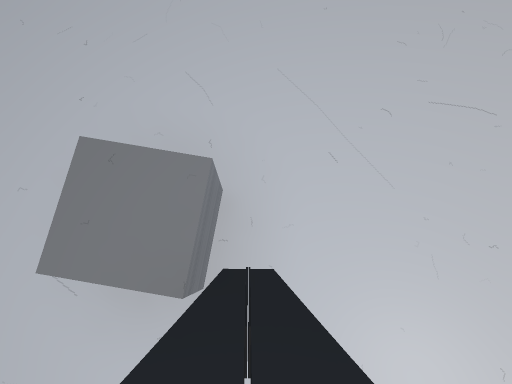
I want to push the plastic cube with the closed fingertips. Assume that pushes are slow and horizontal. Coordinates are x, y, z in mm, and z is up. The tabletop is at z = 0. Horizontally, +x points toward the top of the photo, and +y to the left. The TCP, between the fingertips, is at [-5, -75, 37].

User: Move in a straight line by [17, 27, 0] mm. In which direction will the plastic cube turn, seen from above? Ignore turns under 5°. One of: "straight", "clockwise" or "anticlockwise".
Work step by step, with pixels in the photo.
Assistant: The push goes from [248, 287] to [168, 235].
In the photo, it goes mostly left.
The center of mass is at [149, 222]. Projected to the push's height, it's at [136, 216].
The push's line passes through the center of mass.
Pushing left, through the center of mass, slides it with almost no turn.
Answer: straight

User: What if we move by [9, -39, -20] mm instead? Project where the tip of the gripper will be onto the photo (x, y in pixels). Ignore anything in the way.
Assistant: [346, 259]

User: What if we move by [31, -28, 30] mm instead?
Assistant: [356, 170]

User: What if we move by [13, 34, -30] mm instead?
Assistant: [168, 252]
